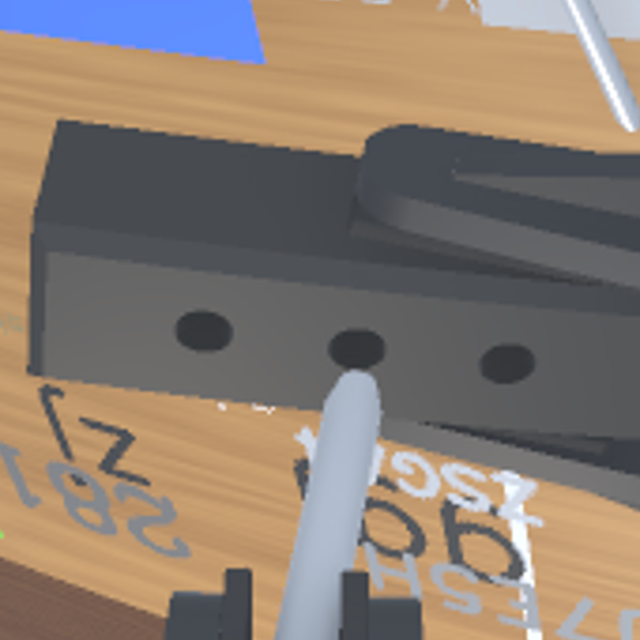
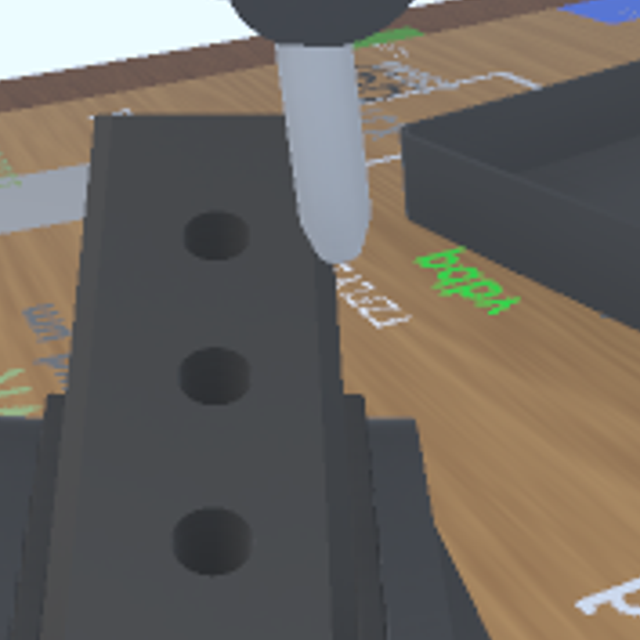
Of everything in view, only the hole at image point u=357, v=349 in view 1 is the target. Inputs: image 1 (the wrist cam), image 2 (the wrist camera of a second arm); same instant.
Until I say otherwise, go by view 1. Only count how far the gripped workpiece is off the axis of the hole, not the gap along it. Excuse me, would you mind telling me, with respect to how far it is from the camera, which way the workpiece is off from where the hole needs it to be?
Too near the camera
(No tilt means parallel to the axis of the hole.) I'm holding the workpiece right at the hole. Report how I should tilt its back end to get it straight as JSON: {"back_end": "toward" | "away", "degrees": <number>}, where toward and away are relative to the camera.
{"back_end": "toward", "degrees": 7}
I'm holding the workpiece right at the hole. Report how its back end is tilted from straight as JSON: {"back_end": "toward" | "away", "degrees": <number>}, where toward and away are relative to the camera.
{"back_end": "away", "degrees": 7}
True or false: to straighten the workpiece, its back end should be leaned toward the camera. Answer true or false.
true
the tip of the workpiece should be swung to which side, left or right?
left
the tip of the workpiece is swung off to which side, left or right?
right
